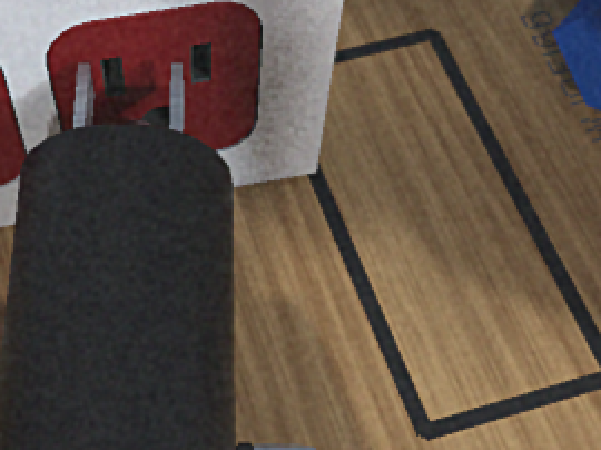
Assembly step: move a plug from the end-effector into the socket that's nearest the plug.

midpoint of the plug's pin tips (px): (134, 101)
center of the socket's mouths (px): (159, 94)
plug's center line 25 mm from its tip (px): (128, 250)
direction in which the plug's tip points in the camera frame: [0.00, -0.90, 0.43]
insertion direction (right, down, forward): [-0.20, -0.89, 0.42]
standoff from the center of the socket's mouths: 2 mm
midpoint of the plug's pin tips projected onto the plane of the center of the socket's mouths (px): (132, 88)

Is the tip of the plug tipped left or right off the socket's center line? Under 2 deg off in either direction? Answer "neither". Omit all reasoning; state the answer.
right

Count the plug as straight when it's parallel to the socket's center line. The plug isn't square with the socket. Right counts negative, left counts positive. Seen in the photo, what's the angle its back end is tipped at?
11.6°

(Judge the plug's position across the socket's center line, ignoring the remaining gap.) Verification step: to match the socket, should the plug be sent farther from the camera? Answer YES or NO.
YES

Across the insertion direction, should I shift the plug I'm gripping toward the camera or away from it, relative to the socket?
I should shift it away from the camera.

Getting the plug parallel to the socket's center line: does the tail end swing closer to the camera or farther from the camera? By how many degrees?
1.0 deg farther
